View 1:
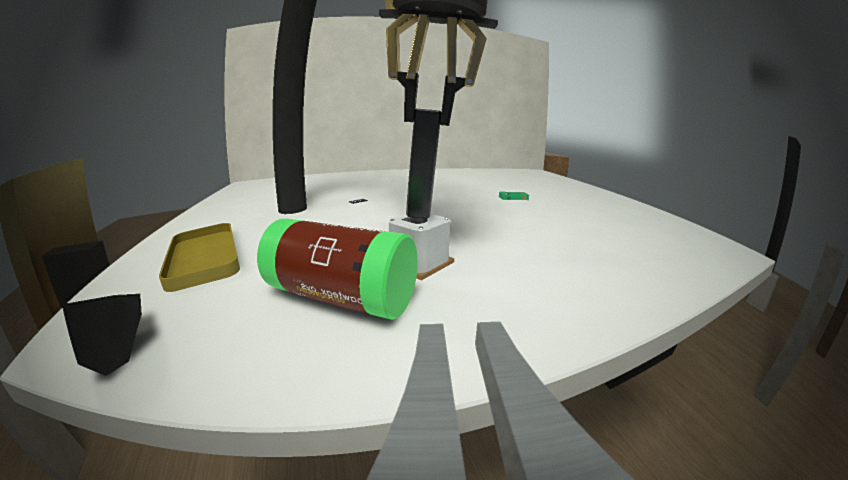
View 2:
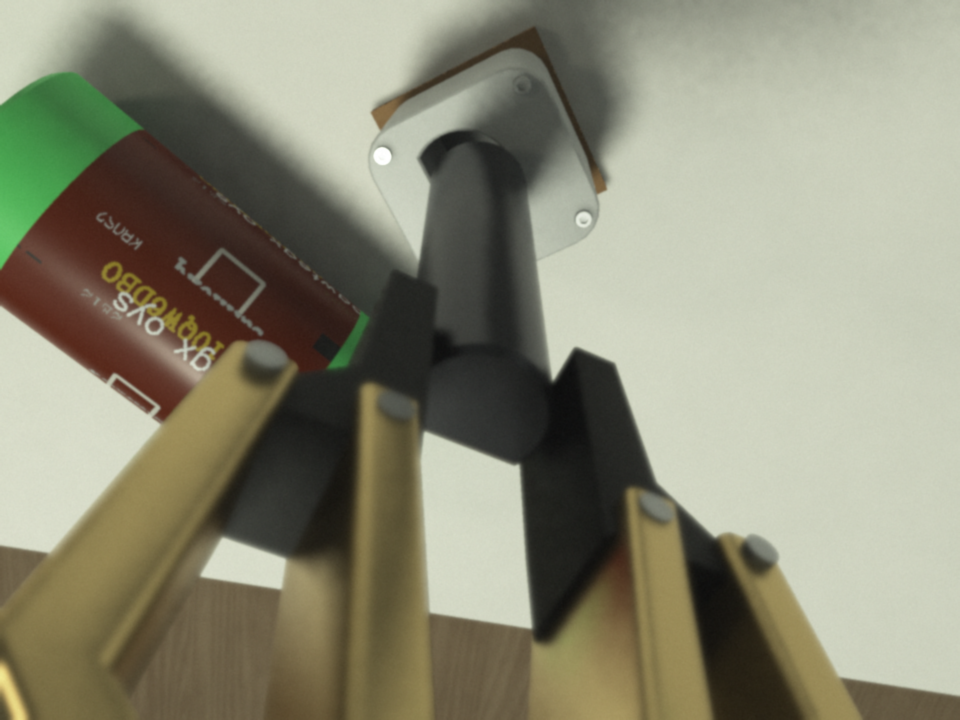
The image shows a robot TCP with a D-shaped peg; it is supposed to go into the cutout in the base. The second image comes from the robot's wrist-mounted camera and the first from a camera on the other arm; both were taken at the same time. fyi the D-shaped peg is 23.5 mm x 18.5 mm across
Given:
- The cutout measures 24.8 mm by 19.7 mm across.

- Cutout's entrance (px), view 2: (463, 181)
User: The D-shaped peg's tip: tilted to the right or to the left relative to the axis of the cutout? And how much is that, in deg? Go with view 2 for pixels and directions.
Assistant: Left, 2.7°
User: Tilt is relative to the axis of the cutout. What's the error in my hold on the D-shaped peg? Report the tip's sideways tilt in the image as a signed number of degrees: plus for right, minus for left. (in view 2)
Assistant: -2.7°
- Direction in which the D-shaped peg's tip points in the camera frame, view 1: [-0.10, 0.90, 0.42]
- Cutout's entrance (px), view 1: (414, 220)
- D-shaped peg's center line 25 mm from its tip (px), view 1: (420, 190)
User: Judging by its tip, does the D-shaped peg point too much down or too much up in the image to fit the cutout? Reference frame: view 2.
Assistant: up
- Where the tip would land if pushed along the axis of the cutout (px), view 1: (417, 219)
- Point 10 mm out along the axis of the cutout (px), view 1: (414, 209)
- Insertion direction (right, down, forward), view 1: [-0.02, 0.93, 0.36]
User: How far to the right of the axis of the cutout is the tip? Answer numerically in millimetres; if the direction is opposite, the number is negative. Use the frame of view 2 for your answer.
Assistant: 3.8
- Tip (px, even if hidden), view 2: (478, 187)
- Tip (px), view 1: (417, 215)
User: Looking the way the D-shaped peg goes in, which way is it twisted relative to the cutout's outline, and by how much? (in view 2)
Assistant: Counterclockwise, 37.8°
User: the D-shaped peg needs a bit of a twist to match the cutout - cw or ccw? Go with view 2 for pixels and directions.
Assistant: cw
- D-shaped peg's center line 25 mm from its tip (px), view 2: (478, 225)
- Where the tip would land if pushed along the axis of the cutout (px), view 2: (479, 183)
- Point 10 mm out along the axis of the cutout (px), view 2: (461, 191)
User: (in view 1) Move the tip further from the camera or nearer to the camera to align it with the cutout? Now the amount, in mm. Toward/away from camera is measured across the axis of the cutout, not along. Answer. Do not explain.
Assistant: Nearer, 1.0 mm
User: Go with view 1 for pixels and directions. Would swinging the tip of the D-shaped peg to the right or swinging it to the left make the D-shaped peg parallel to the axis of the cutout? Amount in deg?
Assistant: Right, 4.5°
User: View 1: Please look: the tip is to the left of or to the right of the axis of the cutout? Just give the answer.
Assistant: Right
